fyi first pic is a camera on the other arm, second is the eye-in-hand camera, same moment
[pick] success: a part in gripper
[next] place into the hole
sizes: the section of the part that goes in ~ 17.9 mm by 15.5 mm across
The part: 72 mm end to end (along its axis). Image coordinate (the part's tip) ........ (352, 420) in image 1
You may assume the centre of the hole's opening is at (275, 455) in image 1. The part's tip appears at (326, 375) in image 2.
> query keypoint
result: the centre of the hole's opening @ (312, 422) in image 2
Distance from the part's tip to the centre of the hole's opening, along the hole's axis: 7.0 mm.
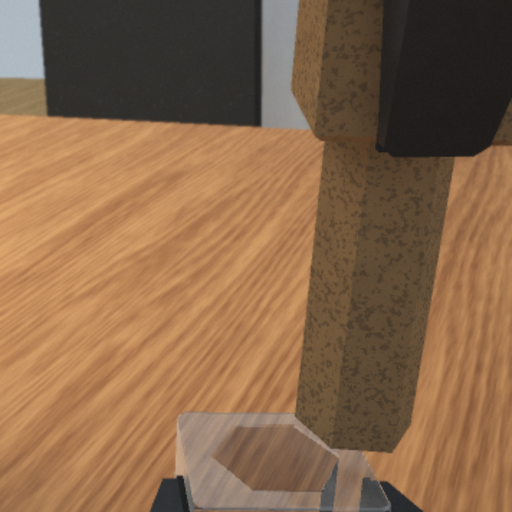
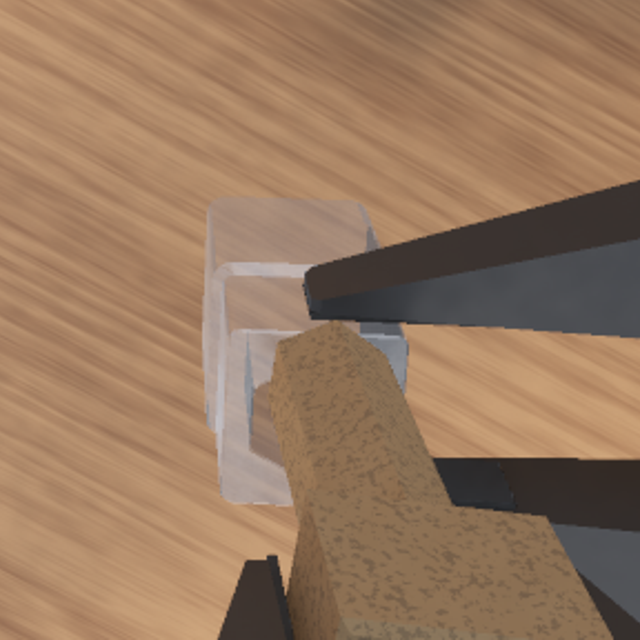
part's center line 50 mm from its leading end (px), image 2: (402, 600)
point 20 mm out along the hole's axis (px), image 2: (327, 497)
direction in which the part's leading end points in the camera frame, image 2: [0.03, -0.28, 0.96]
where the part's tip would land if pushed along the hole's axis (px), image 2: (320, 353)
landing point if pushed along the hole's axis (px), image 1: (347, 458)
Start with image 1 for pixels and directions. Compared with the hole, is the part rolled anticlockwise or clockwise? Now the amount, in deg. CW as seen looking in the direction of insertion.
clockwise, 6°
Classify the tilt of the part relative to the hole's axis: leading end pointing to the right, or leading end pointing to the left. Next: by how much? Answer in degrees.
left, 1°
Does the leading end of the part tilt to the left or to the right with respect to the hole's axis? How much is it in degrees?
left, 1°
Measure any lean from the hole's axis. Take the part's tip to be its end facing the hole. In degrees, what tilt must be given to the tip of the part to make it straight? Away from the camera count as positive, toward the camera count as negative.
-3°
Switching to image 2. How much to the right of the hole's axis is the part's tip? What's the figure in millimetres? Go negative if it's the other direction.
+3.4
